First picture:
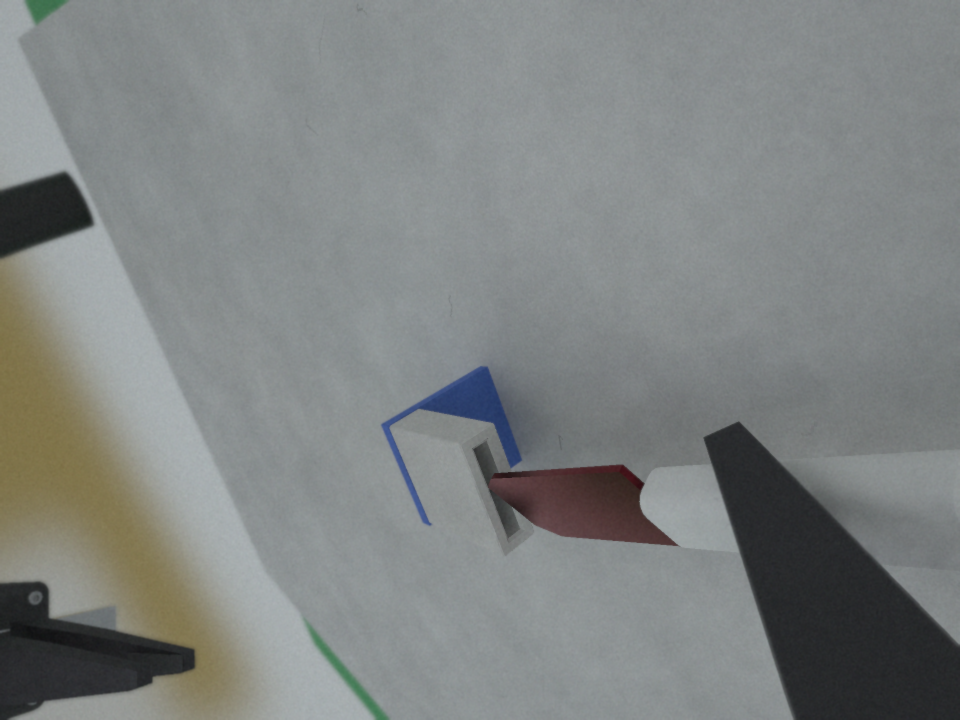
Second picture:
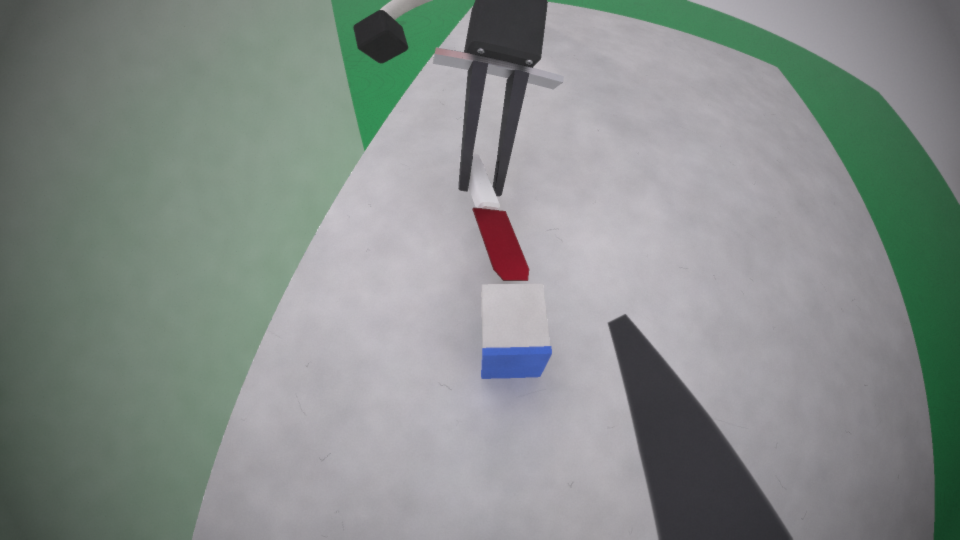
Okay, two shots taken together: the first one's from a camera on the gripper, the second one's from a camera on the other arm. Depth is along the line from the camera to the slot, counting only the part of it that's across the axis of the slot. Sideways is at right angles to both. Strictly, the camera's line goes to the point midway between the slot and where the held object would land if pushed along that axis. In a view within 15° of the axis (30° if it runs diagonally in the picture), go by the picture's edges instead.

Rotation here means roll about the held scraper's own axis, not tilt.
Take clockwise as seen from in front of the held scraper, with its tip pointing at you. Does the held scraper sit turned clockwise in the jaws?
Yes

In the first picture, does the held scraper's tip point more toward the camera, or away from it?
Away

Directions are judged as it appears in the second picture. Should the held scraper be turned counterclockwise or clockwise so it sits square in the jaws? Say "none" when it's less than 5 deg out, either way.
Counterclockwise

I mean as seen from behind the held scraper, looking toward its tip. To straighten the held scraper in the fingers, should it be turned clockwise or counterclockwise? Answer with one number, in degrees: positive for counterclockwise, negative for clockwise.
-10
